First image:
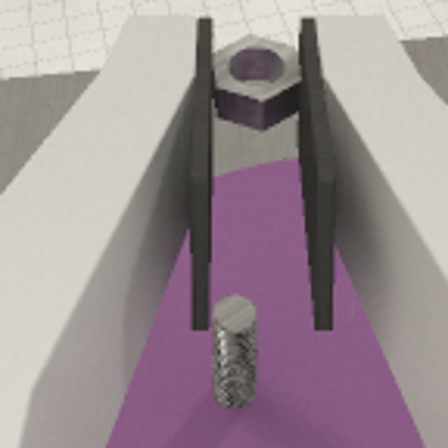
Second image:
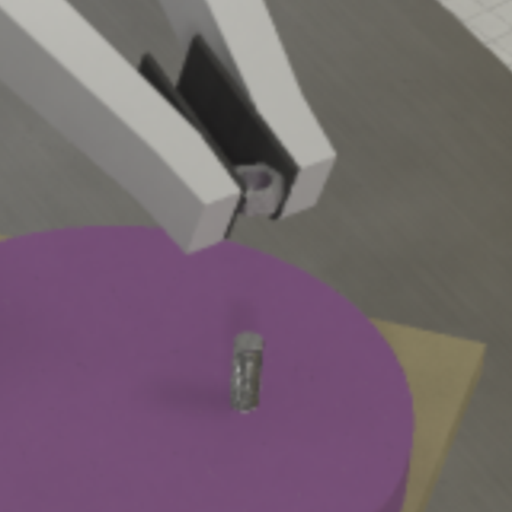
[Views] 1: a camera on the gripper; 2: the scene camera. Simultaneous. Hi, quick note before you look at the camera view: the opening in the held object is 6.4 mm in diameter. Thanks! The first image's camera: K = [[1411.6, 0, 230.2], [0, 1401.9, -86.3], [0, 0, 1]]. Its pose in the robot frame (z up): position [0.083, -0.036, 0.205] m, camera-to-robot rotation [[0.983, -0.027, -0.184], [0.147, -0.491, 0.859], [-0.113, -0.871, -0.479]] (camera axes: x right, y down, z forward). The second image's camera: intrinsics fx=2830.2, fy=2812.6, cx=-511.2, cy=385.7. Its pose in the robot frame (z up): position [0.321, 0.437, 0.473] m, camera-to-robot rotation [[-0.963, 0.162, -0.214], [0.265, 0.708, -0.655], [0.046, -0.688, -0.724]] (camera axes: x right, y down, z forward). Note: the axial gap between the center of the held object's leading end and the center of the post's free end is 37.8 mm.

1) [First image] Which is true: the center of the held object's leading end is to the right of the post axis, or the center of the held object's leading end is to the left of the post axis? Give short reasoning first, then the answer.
Leading end at [256, 98], post at [234, 312]
Gap along the axis ≈ 37.8 mm
Pushed straight on, it lands at [252, 305]
Its miss has a component of 17.8 px to the right
Scale that way ≈ 7.68 px/mm
Offset = 17.8 / 7.68 = 2.3 mm
Answer: right
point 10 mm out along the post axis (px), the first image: [235, 262]
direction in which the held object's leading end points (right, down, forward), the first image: [0.00, 0.80, 0.60]
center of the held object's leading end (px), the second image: [253, 201]
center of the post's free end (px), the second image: [248, 340]
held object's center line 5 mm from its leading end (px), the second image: [255, 180]
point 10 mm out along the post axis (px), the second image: [251, 303]
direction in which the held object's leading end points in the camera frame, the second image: [0.12, 0.74, 0.66]
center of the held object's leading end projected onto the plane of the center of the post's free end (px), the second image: [242, 347]
